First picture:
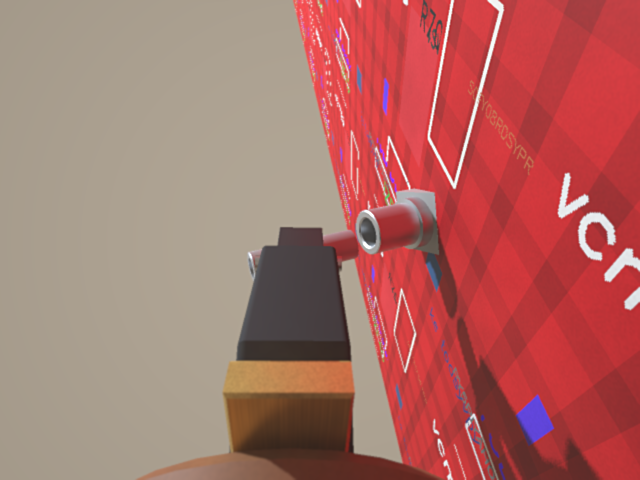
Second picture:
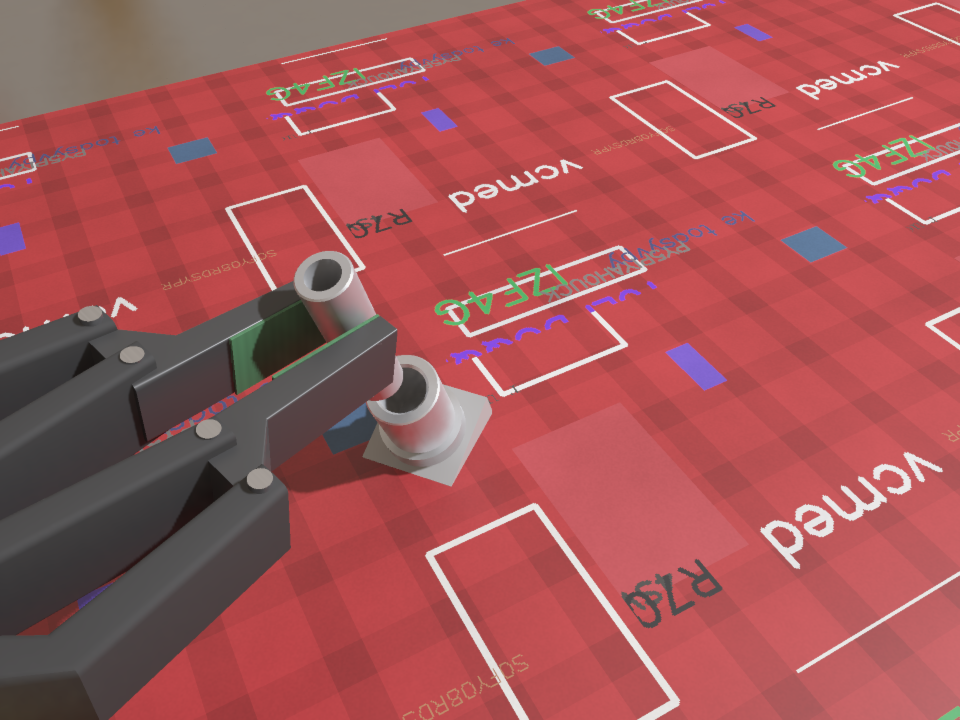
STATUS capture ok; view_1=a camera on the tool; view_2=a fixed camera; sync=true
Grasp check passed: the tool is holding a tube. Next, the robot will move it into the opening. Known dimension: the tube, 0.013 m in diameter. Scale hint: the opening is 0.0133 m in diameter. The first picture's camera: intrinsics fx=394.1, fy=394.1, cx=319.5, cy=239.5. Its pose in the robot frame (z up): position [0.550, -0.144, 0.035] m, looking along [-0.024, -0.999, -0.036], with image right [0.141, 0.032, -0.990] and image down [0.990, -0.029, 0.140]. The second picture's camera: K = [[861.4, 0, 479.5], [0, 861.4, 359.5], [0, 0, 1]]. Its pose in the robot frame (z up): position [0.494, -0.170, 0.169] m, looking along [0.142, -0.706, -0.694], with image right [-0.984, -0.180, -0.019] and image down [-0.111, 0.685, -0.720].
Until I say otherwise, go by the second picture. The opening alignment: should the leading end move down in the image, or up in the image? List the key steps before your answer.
Leading end at (378, 378), opening at (401, 388)
Gap along the axis ≈ 9.8 mm
Pushed straight in, it lands at (388, 393)
Its miss has a component of 3.7 px down in the image
Scale that way ≈ 3.47 px/mm
Offset = 3.7 / 3.47 = 1.1 mm
So: Up
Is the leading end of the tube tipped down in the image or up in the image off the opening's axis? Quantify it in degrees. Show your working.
Leading end at (378, 378)
30 mm back along its center line: (344, 314)
If it were straight, that would be at (342, 323)
The difference has a component of 8.6 px up in the image
At about 3.94 px/mm, that's 8.6 / 3.94 = 2.2 mm
Its tail end leans asin(2.2 / 30) = 4° that way, so its leading end points down in the image
So: 4 degrees down
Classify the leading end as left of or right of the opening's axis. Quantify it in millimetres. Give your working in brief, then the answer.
Leading end at (378, 378), opening at (401, 388)
Gap along the axis ≈ 9.8 mm
Pushed straight in, it lands at (388, 393)
Its miss has a component of 13.2 px left
Scale that way ≈ 3.69 px/mm
Offset = 13.2 / 3.69 = 3.6 mm
So: 3.6 mm left
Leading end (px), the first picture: (351, 244)
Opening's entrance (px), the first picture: (367, 232)
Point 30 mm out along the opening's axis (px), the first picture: (307, 246)
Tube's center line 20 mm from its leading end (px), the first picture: (309, 254)
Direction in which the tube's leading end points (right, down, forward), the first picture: [0.92, -0.21, 0.33]
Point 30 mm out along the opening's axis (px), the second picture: (370, 337)
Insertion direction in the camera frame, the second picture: [0.16, 0.43, 0.89]
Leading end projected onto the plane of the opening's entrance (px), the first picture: (370, 239)
